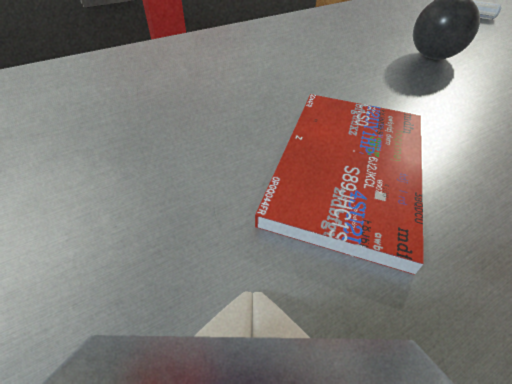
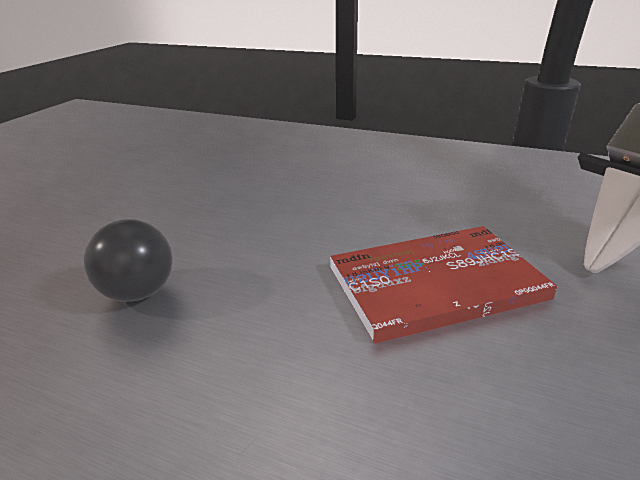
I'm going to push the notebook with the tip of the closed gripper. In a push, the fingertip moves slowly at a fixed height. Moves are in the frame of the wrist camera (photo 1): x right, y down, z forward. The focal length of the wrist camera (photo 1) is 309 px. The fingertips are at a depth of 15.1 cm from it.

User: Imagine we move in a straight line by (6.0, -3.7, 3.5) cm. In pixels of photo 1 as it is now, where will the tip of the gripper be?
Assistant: (353, 217)

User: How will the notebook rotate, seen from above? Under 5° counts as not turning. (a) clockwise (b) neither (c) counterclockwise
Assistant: c

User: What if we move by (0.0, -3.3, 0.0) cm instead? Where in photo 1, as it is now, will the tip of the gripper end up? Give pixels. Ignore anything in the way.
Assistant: (252, 230)
